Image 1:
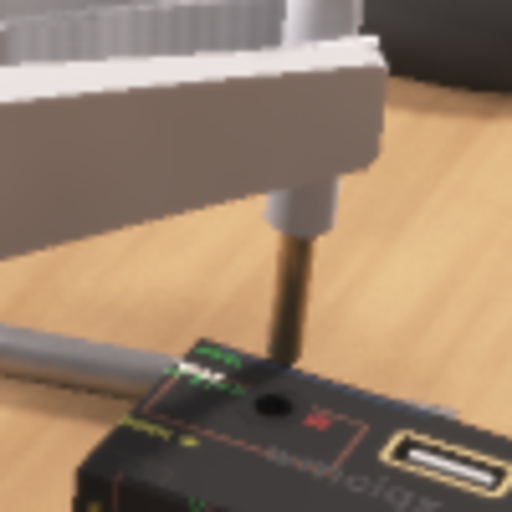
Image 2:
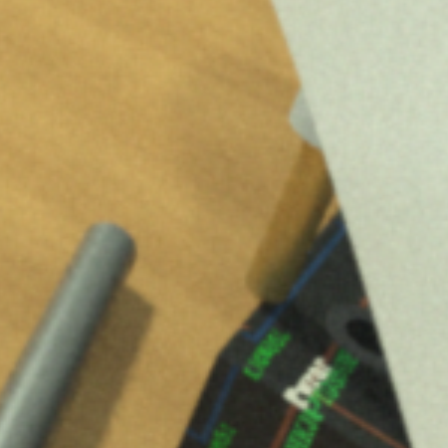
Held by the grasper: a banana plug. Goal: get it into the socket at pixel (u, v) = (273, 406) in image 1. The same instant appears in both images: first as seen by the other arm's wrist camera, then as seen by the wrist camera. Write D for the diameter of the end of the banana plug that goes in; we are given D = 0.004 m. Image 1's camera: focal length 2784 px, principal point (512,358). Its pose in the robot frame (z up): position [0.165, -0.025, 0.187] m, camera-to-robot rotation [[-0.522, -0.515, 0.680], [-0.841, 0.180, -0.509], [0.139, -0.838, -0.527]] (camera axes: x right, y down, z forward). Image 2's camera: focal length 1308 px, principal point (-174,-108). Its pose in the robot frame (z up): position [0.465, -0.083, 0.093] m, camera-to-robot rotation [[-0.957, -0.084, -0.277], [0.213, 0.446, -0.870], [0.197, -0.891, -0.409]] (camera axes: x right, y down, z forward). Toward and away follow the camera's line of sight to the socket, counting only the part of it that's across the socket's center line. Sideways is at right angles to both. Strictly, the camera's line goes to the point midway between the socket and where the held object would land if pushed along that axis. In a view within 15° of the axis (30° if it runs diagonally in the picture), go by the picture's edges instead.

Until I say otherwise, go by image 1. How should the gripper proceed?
Move the banana plug 0.5 mm left and 9.6 mm closer to the camera. Then push it straight in.
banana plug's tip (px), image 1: (283,358)
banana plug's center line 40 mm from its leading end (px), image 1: (320,36)
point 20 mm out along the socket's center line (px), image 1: (291,248)
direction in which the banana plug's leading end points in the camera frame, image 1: [-0.14, 0.84, 0.53]
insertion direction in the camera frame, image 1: [-0.14, 0.84, 0.53]
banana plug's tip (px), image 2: (264,292)
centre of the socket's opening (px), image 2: (370,337)
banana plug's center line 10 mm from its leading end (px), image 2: (301,206)
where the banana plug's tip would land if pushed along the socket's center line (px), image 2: (263,294)
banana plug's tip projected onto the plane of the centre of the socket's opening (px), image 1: (283,359)
